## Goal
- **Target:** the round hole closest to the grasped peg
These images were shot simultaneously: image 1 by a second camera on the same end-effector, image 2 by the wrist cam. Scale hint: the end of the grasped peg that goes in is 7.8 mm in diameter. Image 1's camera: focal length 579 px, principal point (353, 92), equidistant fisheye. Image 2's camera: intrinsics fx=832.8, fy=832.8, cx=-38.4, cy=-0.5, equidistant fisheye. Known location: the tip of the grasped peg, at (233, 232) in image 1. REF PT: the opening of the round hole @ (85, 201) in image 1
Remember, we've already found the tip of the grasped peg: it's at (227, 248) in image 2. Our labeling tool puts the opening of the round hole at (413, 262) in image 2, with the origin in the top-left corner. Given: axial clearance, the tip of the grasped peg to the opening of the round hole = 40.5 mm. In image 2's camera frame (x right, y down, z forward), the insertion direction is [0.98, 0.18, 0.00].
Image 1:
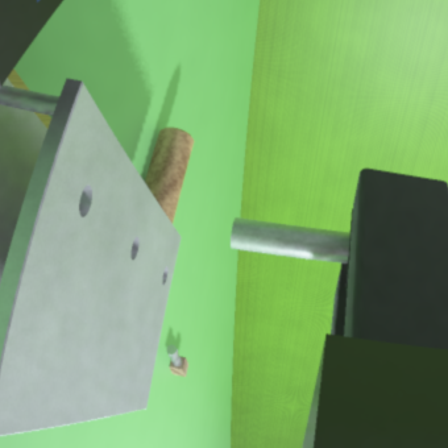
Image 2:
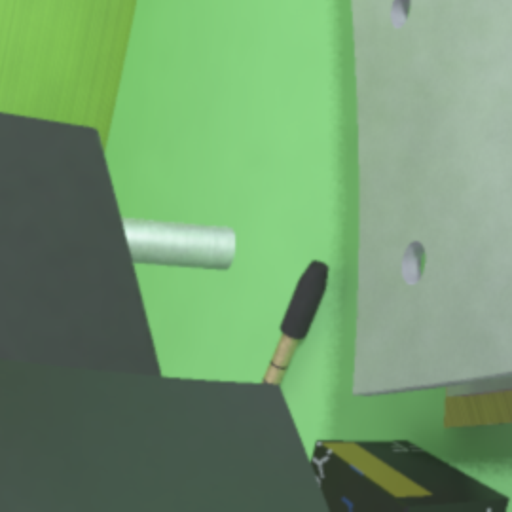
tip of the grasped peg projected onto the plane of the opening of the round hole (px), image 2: (413, 268)
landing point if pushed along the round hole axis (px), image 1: (84, 200)
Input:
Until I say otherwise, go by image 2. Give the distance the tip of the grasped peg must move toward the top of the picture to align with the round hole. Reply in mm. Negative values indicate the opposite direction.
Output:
1.0
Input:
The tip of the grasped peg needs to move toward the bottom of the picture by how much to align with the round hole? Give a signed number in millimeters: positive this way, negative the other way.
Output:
-1.0
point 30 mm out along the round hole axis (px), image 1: (193, 225)
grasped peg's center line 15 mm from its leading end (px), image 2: (147, 242)
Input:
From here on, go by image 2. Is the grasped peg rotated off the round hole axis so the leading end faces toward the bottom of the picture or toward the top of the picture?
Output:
up
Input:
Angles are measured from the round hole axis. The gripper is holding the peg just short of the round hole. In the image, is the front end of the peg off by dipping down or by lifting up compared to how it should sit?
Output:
up
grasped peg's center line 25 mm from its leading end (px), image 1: (333, 246)
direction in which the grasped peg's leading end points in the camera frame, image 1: [-0.99, -0.12, -0.02]
